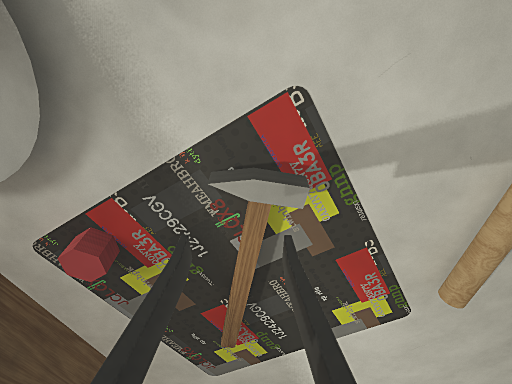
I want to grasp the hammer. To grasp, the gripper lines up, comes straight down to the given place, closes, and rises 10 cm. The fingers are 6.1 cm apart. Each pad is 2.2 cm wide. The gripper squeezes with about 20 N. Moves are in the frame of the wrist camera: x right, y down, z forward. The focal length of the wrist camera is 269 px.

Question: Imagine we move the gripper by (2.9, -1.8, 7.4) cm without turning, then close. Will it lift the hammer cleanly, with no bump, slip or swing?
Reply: Yes.

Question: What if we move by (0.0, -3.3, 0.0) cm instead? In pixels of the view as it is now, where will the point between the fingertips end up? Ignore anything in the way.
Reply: (236, 197)

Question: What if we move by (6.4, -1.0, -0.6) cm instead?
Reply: (336, 233)
